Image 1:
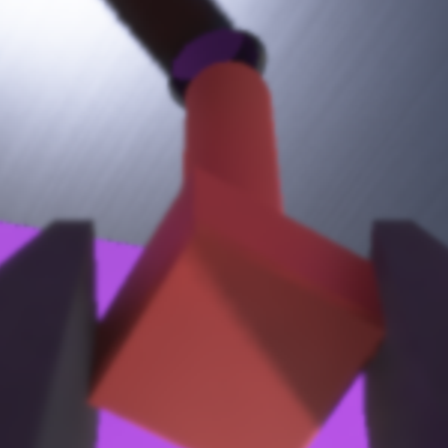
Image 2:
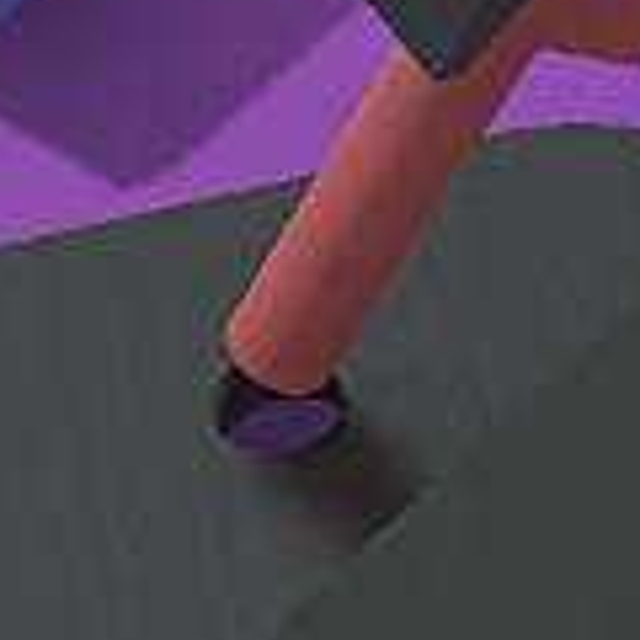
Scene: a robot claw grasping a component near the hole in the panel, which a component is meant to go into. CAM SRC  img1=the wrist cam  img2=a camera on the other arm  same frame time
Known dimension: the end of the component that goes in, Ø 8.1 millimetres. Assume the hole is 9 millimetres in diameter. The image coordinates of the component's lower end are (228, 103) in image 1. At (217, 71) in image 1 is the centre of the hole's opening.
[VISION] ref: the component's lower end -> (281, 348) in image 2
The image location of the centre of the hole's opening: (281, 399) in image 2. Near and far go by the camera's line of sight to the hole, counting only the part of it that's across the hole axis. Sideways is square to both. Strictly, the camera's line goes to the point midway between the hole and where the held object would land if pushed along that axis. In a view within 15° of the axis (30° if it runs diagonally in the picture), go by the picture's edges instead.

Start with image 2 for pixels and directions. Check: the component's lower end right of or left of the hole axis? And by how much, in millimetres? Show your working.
Leading end at (281, 348), hole at (281, 399)
Gap along the axis ≈ 4.7 mm
Pushed straight in, it lands at (290, 394)
Its miss has a component of 10.0 px right
Scale that way ≈ 14.19 px/mm
Offset = 10.0 / 14.19 = 0.7 mm
Answer: 0.7 mm right

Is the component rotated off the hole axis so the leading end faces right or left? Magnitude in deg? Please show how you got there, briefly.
Leading end at (281, 348)
20 mm back along its center line: (392, 169)
If it were straight, that would be at (239, 144)
The difference has a component of 145.2 px right
At about 14.96 px/mm, that's 145.2 / 14.96 = 9.7 mm
Its back end leans asin(9.7 / 20) = 29° that way, so its leading end points left
Answer: 29 deg left
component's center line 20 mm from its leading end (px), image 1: (230, 186)
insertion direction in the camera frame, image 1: [-0.36, -0.70, 0.62]
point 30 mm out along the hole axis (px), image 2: (217, 92)
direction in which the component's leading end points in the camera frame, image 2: [-0.50, 0.63, 0.60]
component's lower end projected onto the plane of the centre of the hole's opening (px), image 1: (210, 72)

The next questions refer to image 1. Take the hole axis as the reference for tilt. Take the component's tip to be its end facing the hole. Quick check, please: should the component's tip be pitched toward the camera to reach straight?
Yes

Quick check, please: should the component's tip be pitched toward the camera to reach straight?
Yes
